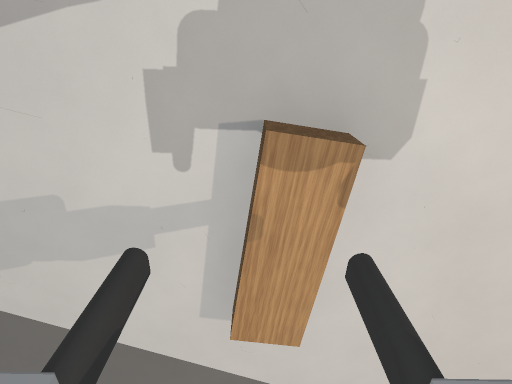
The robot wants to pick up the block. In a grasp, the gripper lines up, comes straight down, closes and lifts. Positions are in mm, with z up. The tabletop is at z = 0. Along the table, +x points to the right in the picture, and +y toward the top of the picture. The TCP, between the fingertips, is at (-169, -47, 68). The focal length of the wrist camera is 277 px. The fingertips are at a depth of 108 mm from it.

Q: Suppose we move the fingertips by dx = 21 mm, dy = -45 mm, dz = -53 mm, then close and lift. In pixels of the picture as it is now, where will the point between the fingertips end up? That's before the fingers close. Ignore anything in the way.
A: (285, 267)

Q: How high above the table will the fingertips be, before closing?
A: 15 mm

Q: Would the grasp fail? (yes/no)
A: no
